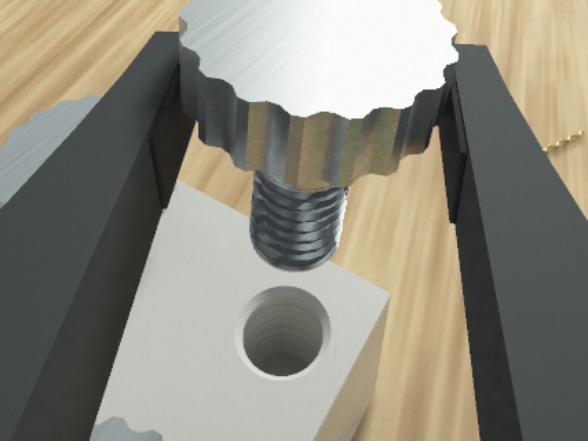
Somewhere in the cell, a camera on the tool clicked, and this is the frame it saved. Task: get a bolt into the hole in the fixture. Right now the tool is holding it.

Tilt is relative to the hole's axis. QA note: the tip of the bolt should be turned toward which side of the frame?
Right
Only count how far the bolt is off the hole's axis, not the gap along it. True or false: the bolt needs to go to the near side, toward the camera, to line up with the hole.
False
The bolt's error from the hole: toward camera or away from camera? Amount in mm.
Toward camera, 4.8 mm.
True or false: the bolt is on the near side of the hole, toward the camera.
True
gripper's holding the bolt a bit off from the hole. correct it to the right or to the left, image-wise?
to the left
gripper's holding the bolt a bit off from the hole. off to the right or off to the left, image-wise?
to the right
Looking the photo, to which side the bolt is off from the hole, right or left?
Right
